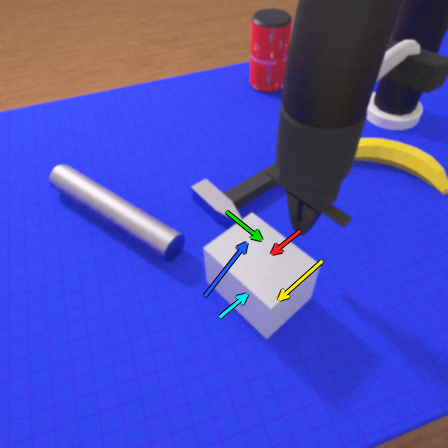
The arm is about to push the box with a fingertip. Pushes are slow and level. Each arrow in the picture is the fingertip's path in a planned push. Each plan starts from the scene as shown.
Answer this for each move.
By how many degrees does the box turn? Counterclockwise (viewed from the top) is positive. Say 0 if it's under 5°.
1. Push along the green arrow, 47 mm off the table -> -18
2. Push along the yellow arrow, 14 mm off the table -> -23
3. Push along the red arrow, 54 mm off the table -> 0
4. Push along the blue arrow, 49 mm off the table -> -37
